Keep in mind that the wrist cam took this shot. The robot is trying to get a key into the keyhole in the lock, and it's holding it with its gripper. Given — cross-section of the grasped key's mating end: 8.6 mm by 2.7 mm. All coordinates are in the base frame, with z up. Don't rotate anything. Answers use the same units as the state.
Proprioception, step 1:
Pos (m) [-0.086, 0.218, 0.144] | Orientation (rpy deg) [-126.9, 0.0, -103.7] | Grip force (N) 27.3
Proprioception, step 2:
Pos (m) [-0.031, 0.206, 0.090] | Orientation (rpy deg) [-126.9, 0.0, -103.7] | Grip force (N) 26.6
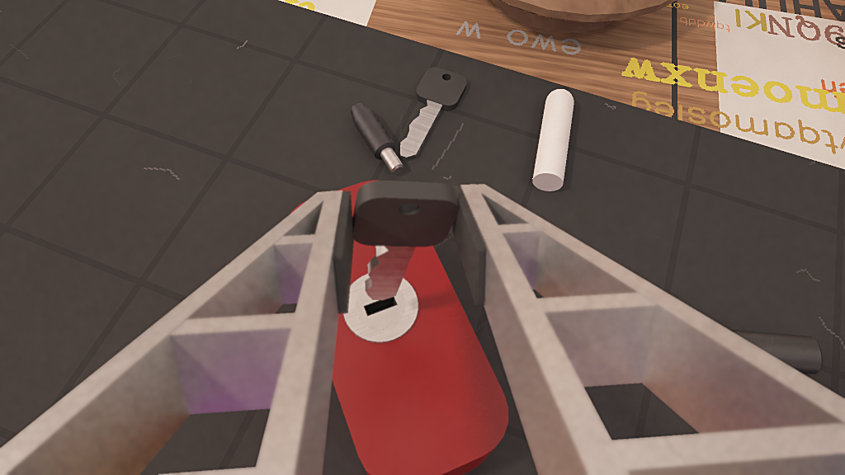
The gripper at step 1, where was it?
[-0.086, 0.218, 0.144]
